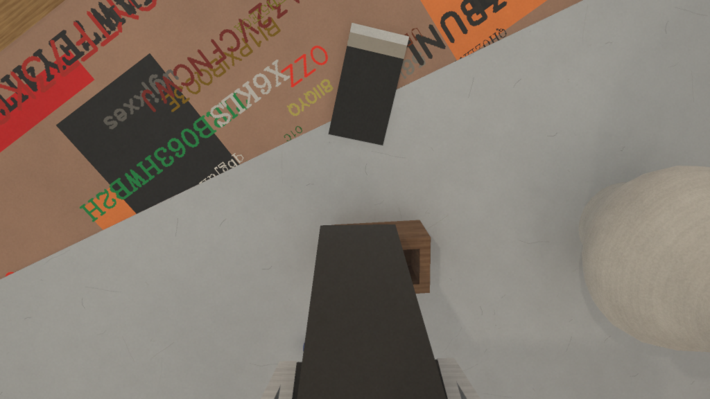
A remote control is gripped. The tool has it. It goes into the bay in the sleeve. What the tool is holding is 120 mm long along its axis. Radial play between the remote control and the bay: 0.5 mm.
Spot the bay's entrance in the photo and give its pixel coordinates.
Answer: (383, 268)
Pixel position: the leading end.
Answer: (357, 241)
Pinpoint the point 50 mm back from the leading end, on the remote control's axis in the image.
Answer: (361, 292)
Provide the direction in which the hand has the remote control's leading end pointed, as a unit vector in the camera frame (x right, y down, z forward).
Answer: [-0.02, -0.28, 0.96]
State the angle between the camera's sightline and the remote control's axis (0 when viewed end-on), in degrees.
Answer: 21 deg
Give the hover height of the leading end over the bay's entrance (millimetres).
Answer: 2.1 mm
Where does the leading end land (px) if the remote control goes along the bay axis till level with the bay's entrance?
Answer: (357, 240)
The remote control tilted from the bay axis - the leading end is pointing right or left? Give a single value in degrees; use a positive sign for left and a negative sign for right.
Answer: -3
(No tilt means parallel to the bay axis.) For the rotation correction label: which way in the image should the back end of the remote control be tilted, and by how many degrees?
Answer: Right, 3°
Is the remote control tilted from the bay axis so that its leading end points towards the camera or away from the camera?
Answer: away
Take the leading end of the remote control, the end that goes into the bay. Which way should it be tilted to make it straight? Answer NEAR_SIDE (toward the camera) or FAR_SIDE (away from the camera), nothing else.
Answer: NEAR_SIDE
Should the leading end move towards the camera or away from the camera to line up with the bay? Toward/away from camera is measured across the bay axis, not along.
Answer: away
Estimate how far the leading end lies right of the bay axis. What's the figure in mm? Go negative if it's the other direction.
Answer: -7.6
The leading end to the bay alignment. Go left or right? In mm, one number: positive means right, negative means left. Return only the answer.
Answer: 7.6
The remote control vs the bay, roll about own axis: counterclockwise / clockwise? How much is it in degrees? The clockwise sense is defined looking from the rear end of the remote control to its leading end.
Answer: clockwise, 1 deg
